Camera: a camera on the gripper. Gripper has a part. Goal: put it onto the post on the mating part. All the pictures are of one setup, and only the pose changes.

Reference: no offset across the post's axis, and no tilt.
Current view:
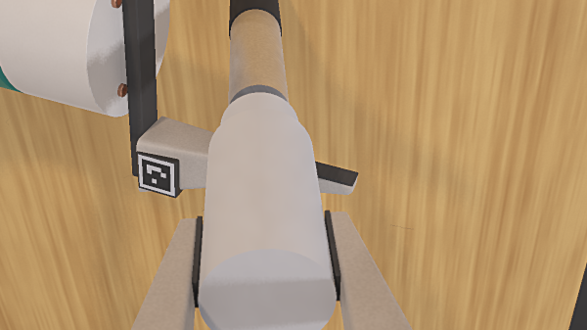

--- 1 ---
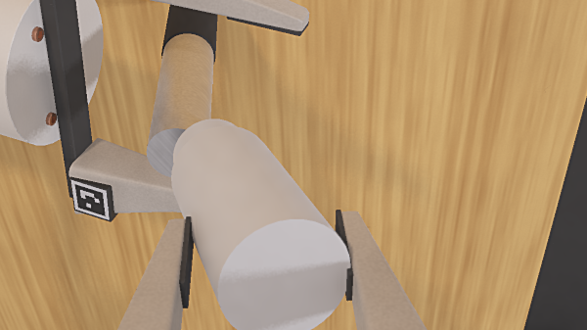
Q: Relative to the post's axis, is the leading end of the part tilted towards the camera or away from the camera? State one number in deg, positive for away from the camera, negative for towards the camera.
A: 15.9
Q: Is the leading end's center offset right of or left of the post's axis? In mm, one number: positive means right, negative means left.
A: 10.3
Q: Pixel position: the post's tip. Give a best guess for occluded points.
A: (177, 154)
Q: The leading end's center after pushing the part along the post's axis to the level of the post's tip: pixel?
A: (211, 147)
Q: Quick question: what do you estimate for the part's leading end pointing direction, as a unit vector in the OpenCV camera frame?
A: [-0.29, -0.39, 0.87]

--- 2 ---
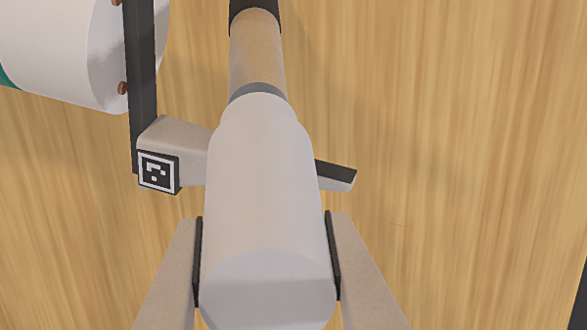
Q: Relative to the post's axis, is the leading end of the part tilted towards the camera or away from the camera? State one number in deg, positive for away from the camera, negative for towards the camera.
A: -0.1
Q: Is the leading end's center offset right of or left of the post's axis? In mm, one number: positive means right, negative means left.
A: 0.0
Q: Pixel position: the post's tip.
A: (258, 109)
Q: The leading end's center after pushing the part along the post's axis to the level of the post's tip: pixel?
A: (258, 109)
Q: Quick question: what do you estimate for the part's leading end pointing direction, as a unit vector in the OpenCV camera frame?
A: [-0.04, -0.57, 0.82]

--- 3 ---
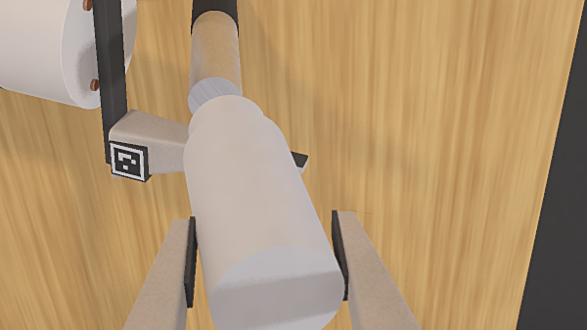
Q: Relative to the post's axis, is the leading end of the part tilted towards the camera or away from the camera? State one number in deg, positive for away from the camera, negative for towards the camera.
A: 0.5
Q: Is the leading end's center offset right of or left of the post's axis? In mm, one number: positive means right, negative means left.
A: 3.7
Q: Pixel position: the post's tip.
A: (215, 101)
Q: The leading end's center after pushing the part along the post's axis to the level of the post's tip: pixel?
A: (225, 74)
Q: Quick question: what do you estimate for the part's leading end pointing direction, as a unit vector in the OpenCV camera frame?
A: [-0.20, -0.55, 0.81]

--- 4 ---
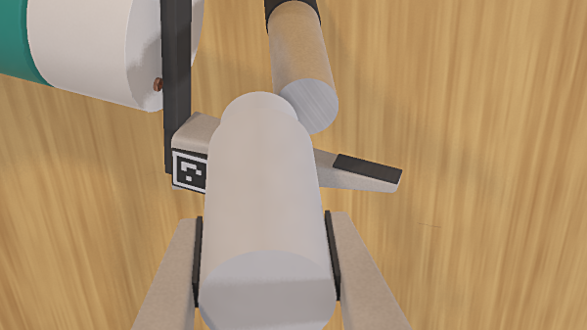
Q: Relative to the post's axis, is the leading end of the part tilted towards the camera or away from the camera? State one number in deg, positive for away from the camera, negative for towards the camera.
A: -0.1
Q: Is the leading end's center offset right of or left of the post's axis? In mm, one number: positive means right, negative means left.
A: -14.6
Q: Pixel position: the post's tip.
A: (306, 107)
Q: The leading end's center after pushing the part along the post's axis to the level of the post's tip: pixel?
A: (259, 123)
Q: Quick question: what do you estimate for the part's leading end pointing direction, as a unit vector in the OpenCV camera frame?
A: [-0.04, -0.57, 0.82]

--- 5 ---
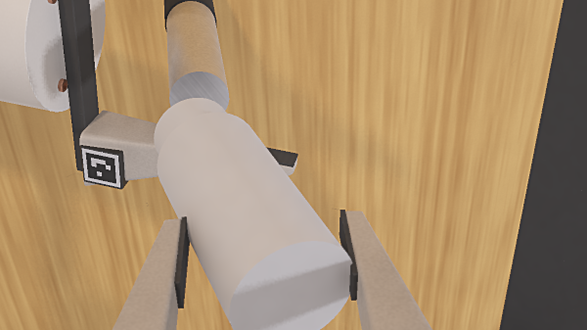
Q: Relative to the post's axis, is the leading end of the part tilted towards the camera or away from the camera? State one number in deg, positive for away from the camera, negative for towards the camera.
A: -0.5
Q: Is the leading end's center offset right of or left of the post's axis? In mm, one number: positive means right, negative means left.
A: -3.2
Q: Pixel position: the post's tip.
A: (199, 98)
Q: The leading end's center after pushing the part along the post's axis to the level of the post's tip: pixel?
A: (189, 99)
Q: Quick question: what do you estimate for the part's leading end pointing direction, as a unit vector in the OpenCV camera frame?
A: [-0.38, -0.53, 0.76]

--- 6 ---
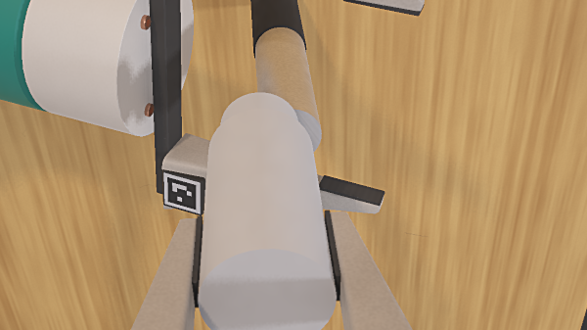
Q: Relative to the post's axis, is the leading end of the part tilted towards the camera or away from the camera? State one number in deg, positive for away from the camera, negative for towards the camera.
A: 0.7
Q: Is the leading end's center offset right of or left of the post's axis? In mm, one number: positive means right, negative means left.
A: -9.3
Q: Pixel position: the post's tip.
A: (290, 136)
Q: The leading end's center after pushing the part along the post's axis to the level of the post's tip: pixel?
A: (259, 119)
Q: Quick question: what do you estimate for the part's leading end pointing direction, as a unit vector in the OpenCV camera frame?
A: [-0.03, -0.57, 0.82]

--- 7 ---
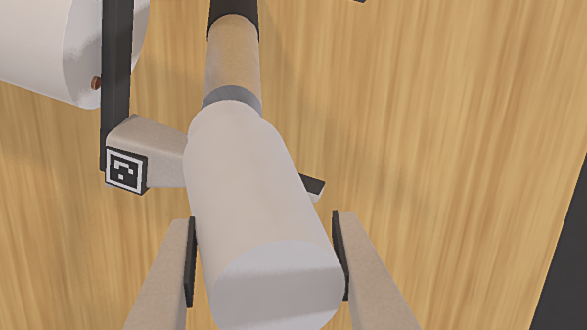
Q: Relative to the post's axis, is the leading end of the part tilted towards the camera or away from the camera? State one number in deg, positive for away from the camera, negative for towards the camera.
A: 1.8
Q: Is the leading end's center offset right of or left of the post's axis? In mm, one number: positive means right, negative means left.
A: -1.4
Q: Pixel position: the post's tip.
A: (231, 113)
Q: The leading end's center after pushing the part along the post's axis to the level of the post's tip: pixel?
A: (226, 118)
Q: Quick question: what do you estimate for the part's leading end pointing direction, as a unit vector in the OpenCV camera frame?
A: [-0.20, -0.52, 0.83]
